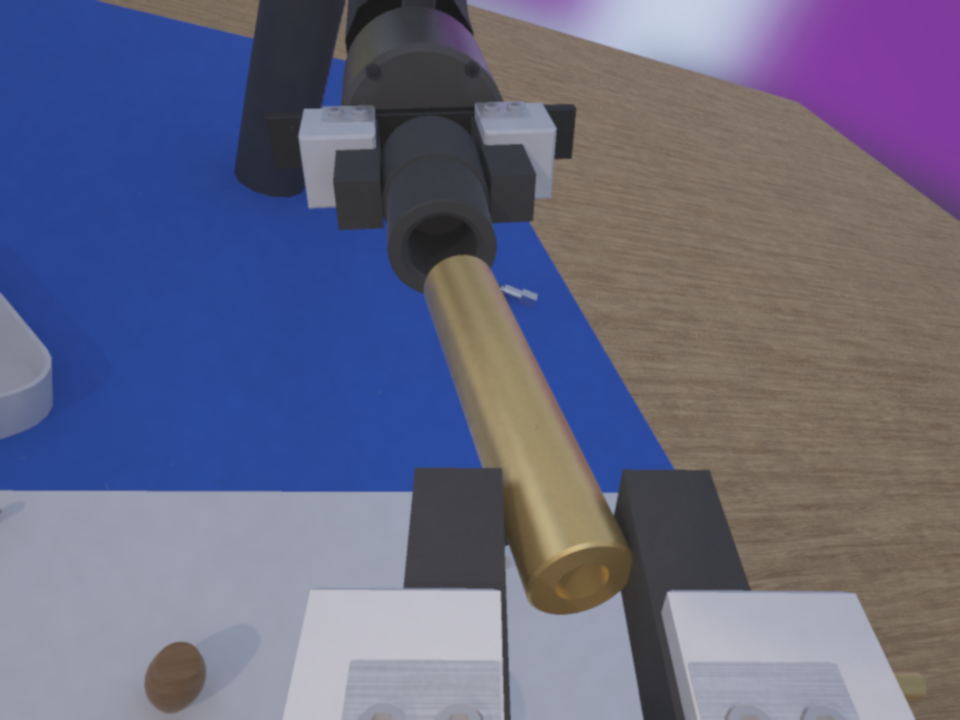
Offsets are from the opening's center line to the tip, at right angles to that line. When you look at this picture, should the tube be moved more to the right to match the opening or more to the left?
left
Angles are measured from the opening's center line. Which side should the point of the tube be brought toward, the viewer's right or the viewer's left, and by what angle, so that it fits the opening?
The viewer's right, 7°
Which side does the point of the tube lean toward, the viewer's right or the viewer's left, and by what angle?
The viewer's left, 7°
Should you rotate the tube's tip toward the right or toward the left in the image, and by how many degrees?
Toward the right, 7°
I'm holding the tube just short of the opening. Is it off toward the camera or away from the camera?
It's off toward the camera.
